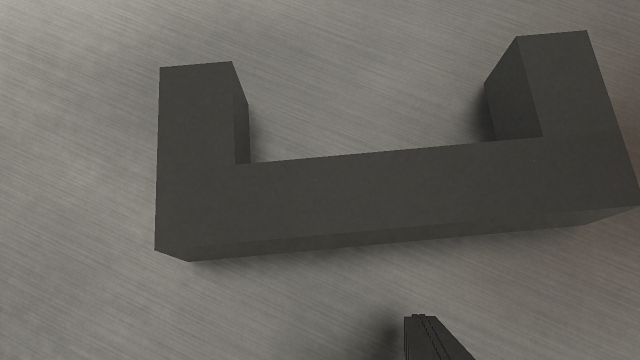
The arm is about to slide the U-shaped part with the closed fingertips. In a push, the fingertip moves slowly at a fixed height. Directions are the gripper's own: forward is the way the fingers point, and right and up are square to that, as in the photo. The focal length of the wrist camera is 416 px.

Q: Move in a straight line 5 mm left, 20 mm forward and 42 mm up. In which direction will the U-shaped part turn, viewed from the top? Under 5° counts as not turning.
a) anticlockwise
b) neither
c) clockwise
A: b

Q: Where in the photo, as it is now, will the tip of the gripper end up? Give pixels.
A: (388, 171)

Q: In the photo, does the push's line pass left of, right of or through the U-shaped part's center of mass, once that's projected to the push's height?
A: Through it
